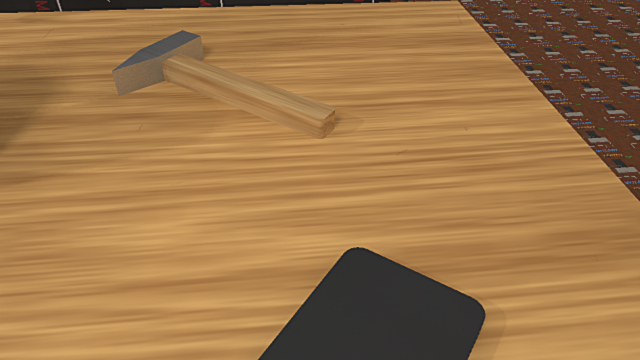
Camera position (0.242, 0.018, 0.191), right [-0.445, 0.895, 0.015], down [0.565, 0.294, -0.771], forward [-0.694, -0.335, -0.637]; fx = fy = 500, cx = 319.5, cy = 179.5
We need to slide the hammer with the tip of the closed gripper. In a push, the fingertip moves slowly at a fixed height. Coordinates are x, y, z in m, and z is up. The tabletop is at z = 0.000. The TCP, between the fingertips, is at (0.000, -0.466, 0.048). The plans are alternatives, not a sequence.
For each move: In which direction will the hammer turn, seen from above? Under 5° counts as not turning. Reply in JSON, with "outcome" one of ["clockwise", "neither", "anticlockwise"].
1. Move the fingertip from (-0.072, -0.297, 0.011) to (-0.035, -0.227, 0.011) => {"outcome": "clockwise"}
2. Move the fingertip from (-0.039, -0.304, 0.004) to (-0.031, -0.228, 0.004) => {"outcome": "neither"}
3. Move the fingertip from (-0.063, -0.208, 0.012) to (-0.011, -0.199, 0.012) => {"outcome": "clockwise"}
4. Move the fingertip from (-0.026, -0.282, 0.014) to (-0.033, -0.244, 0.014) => {"outcome": "neither"}
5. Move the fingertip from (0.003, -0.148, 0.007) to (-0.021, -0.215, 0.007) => {"outcome": "anticlockwise"}
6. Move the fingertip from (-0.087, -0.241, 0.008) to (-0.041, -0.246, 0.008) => {"outcome": "neither"}
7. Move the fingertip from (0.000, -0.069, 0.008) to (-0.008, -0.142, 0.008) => {"outcome": "neither"}
